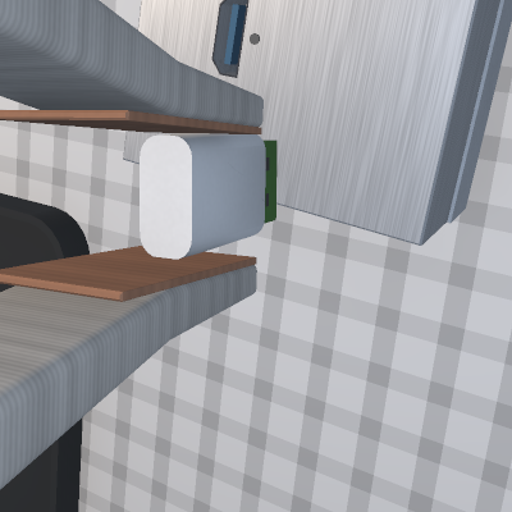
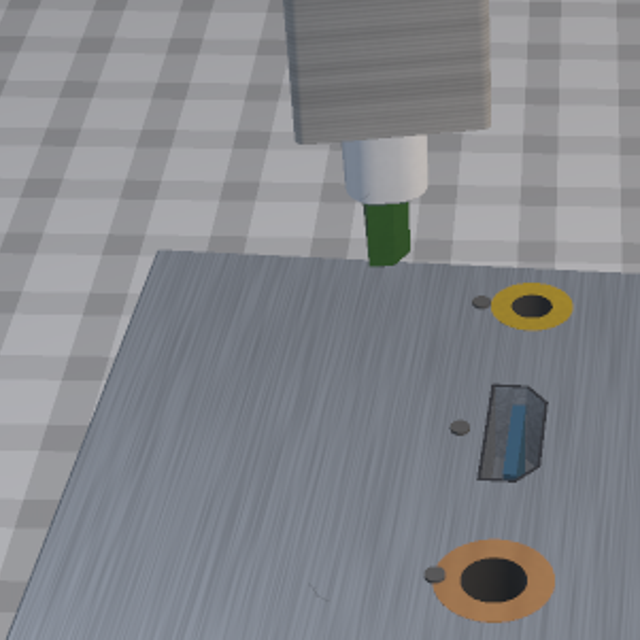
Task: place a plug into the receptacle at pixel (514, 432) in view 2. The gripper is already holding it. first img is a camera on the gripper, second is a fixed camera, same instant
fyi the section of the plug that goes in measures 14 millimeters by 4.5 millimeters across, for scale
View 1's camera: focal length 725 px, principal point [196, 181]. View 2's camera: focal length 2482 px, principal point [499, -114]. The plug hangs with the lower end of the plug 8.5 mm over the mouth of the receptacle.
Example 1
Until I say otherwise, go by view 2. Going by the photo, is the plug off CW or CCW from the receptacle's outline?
It's off 11° CCW.
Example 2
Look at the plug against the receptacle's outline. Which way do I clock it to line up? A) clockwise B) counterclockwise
A
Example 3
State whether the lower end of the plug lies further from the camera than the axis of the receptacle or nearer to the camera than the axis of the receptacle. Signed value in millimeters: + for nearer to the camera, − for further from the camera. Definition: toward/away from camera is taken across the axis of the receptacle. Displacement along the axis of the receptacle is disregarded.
-25
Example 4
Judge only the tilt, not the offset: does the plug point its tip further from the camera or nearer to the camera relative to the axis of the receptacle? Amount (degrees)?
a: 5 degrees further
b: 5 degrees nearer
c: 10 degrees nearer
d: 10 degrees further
a
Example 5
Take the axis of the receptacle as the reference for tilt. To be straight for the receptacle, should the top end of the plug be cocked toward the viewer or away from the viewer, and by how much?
Away from the viewer, 5°
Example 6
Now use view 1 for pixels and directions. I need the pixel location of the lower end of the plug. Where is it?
[265, 179]
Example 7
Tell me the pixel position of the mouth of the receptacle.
[229, 34]
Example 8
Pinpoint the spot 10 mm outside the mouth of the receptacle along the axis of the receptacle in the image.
[202, 33]
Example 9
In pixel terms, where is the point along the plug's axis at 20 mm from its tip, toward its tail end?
[211, 189]
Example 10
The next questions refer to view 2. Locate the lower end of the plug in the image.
[386, 226]
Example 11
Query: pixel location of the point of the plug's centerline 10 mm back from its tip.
[383, 150]
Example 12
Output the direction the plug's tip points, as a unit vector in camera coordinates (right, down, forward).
[0.01, 0.87, 0.50]
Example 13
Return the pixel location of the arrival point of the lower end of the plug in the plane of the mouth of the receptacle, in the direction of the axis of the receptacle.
[387, 292]
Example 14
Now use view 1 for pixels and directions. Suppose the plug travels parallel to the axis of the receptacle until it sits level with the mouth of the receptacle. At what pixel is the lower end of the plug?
[284, 172]
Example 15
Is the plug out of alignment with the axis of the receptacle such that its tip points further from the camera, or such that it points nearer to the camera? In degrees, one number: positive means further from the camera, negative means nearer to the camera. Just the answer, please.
+1
